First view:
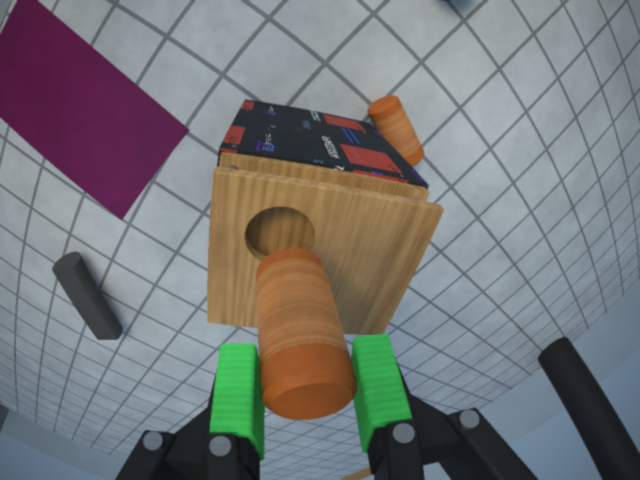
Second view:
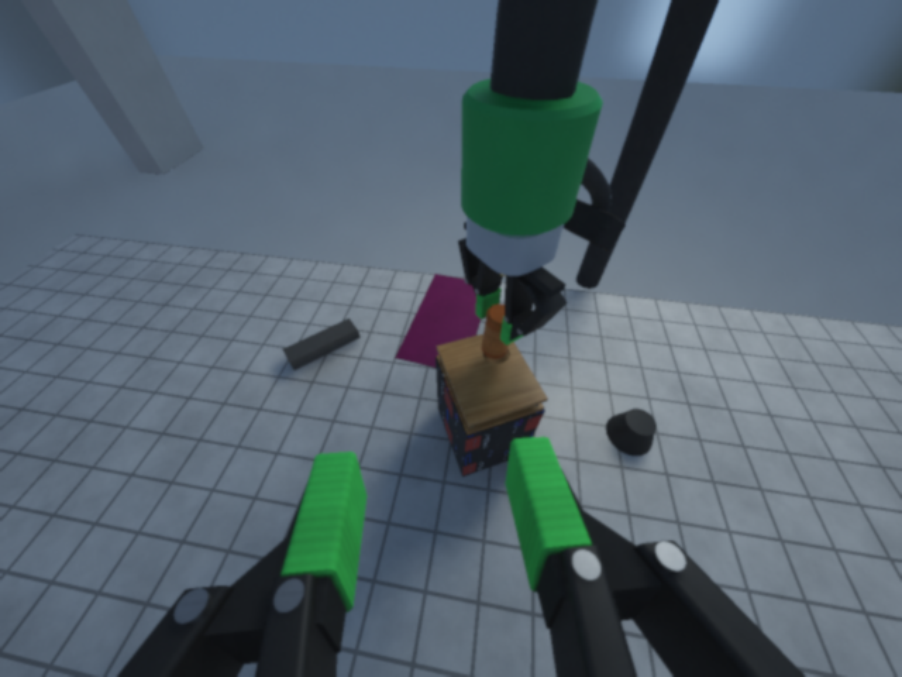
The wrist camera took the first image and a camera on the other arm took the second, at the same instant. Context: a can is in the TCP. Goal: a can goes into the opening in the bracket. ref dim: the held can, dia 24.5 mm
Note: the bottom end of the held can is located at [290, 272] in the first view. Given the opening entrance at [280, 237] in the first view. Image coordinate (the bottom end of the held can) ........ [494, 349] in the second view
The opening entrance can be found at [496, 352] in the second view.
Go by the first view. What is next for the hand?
Swing the can's tail end 3° to the left, pivoting on its leading end. Shift the can 3.0 mm to the left and 6.2 mm nearer to the camera. Then guide it straight in.
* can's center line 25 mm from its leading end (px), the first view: [298, 326]
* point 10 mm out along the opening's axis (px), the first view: [280, 253]
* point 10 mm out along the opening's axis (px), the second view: [497, 346]
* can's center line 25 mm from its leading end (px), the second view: [497, 332]
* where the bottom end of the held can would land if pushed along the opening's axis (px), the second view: [492, 357]
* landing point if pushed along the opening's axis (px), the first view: [288, 250]
